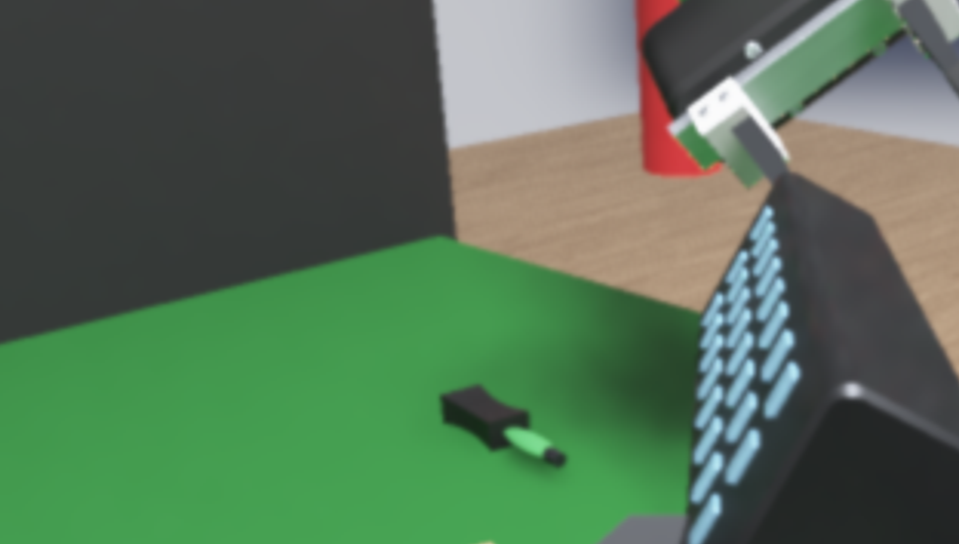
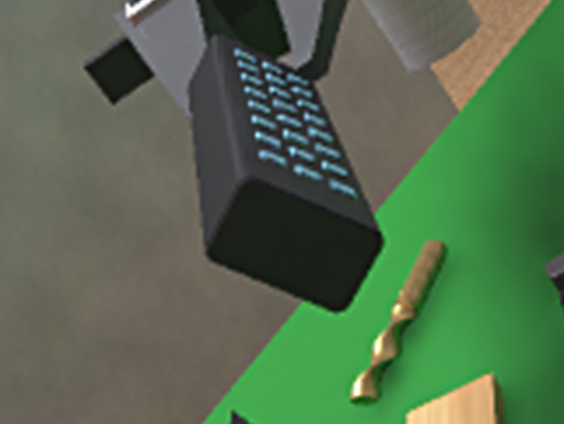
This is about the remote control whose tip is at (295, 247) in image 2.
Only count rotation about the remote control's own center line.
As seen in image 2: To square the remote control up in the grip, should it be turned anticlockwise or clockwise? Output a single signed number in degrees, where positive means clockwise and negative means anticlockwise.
+29.7
